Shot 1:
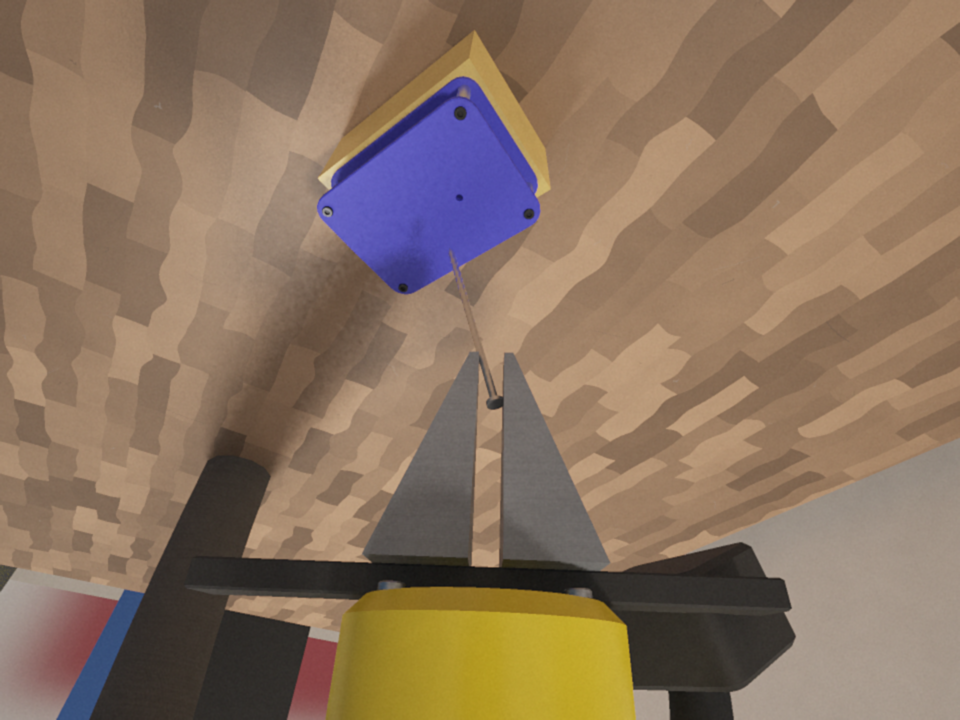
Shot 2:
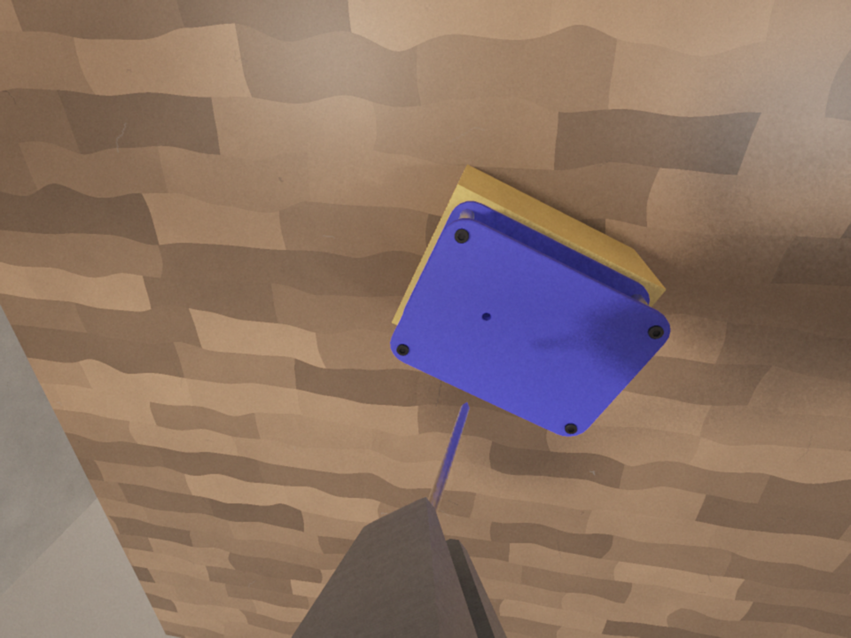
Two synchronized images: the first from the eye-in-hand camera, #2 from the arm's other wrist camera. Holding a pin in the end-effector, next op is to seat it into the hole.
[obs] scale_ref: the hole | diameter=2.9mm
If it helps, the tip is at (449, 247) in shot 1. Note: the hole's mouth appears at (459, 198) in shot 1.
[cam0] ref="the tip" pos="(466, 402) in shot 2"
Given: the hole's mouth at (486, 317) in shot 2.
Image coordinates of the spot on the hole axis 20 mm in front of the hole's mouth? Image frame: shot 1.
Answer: (455, 224)
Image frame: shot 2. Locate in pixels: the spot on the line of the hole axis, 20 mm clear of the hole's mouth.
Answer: (484, 349)
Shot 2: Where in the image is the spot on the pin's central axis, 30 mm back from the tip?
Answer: (443, 471)
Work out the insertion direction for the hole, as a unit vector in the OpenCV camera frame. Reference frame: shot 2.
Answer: [0.15, -0.47, 0.87]
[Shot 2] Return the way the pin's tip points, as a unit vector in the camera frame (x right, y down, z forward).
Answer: [0.22, -0.23, 0.95]
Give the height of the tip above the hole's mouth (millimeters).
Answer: 42 mm
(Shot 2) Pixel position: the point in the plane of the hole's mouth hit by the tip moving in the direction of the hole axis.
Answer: (476, 322)
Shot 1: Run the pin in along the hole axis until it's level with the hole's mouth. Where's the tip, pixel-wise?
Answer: (458, 188)
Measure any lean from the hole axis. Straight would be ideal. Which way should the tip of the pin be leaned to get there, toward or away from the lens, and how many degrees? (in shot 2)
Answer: Toward the lens, 14°
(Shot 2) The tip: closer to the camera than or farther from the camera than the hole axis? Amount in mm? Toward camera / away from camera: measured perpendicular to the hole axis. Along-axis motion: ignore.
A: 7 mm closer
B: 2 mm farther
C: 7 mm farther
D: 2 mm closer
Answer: B
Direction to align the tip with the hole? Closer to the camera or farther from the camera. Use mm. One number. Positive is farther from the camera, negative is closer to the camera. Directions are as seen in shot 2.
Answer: -2
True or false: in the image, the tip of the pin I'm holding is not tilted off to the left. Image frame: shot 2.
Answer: True
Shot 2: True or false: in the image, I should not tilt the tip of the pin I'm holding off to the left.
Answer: False
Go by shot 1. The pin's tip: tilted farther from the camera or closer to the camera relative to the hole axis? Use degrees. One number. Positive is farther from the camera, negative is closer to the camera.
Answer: -1
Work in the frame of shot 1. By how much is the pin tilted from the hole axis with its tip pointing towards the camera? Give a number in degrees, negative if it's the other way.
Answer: 1
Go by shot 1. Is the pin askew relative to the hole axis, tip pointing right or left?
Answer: Left
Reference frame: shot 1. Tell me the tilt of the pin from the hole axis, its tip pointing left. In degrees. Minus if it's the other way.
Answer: 15
